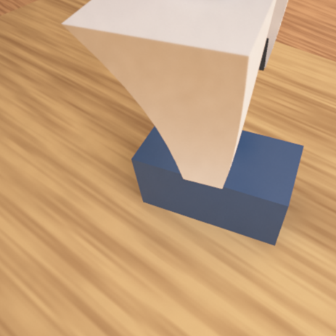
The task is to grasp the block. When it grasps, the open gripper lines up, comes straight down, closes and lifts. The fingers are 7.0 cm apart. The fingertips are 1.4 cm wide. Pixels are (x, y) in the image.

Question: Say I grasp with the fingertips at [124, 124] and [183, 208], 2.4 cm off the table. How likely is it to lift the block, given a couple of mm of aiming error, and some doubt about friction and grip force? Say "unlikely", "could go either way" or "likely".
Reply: unlikely
